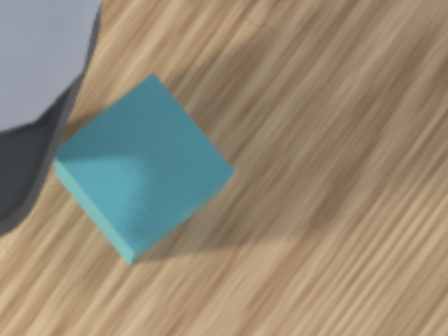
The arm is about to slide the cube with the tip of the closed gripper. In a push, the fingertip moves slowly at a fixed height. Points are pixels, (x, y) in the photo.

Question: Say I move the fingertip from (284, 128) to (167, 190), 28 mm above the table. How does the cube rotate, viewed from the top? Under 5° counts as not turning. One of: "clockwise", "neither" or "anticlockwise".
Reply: clockwise
